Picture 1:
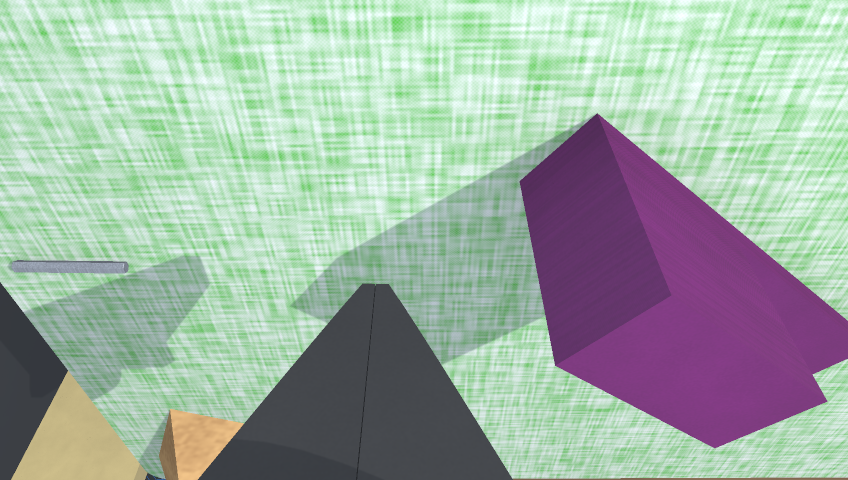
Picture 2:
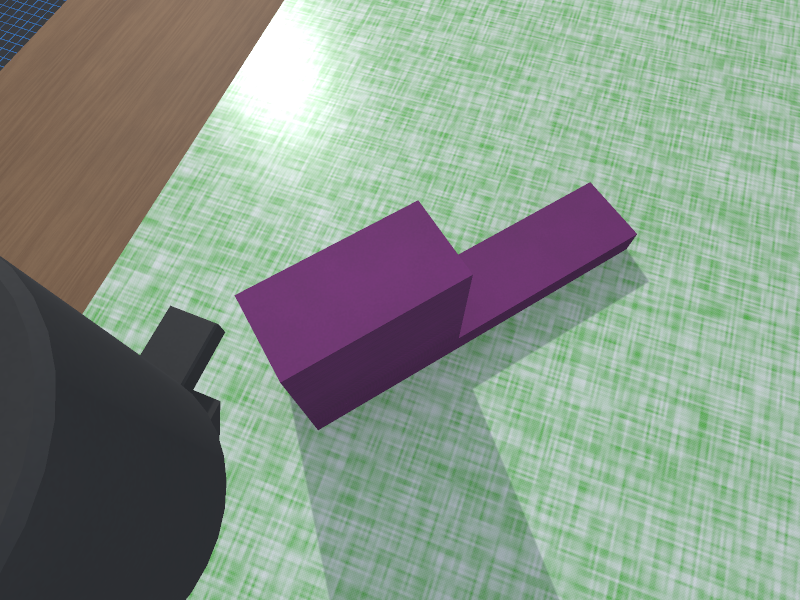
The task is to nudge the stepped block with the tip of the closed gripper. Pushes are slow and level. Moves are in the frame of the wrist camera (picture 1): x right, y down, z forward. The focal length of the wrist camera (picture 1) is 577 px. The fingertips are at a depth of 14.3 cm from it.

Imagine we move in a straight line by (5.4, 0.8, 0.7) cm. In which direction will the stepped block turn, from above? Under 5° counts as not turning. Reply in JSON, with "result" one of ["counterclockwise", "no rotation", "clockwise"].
{"result": "no rotation"}

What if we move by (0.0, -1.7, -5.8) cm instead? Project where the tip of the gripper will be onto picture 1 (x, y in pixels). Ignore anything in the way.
(344, 224)

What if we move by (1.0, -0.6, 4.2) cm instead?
(418, 269)

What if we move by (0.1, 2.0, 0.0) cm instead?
(381, 383)

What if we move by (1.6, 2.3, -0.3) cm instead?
(442, 399)

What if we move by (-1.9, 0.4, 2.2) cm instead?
(316, 308)

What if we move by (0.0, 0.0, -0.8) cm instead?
(374, 305)

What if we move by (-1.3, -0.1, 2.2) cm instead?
(336, 288)

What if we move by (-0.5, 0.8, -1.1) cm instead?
(350, 342)
